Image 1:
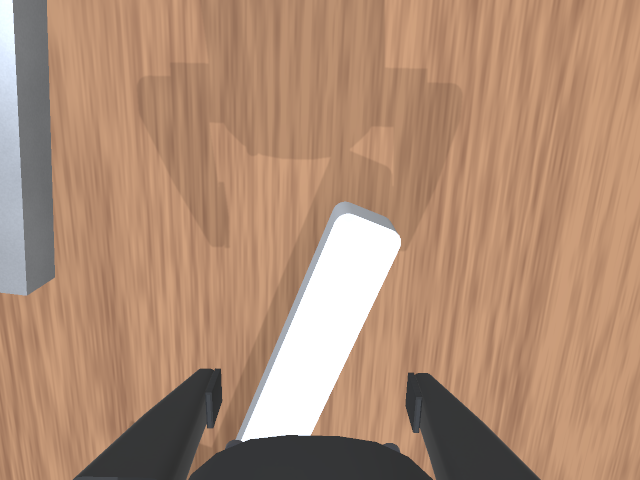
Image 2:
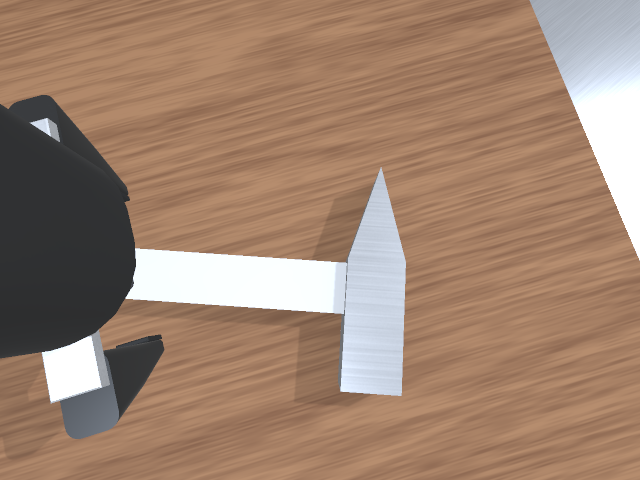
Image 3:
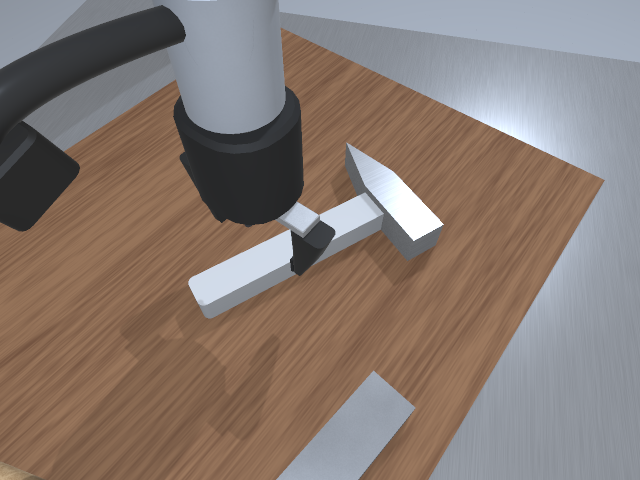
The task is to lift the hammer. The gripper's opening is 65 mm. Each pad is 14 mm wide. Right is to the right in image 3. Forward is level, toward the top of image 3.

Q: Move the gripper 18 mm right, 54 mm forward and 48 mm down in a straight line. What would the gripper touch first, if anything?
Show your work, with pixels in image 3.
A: Path of the gripper's tip: [261, 240] to [293, 219]
Height above the table: 45 mm to -3 mm
After 37 mm, a finger hits the hammer at [313, 250].
Answer: The hammer
